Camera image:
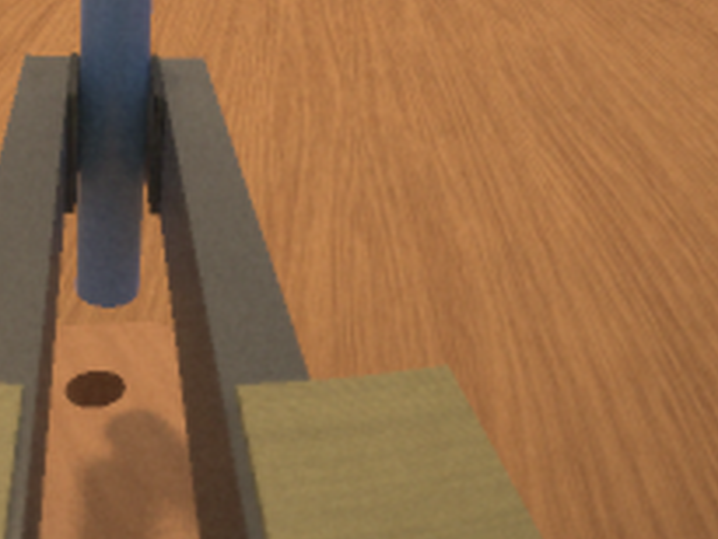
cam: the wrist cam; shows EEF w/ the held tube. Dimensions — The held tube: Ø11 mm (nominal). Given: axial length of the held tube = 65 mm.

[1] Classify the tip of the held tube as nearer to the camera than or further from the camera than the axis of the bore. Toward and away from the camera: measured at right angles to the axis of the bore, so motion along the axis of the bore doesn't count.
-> nearer

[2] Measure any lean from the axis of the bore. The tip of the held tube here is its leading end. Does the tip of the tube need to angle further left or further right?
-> Further right

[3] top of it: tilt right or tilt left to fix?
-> left
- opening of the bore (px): (95, 389)
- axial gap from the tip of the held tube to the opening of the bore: 26.9 mm
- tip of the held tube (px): (107, 289)
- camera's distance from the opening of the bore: 17.8 cm
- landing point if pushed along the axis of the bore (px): (121, 397)
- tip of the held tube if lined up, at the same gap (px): (78, 281)
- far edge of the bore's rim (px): (92, 370)
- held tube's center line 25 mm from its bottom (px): (111, 168)
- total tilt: 7°
